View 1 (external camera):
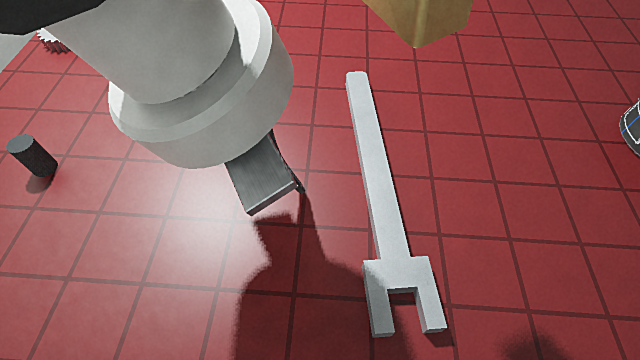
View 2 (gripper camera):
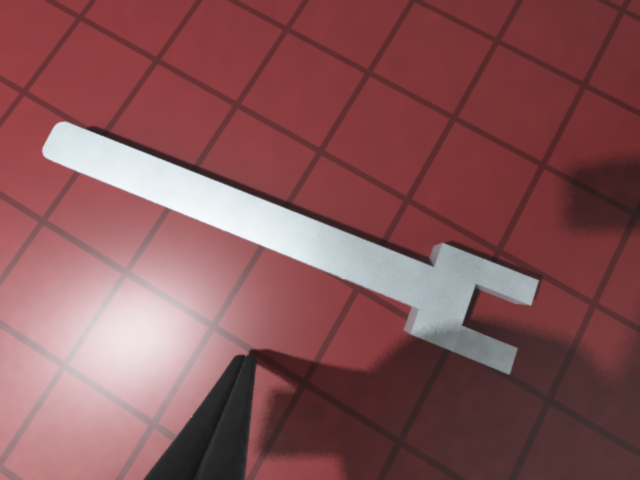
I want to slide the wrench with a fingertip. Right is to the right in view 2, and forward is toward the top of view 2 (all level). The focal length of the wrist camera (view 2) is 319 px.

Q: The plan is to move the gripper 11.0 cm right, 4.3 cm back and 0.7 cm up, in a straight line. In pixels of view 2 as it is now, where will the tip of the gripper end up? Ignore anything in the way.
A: (506, 472)

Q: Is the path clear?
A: Yes.
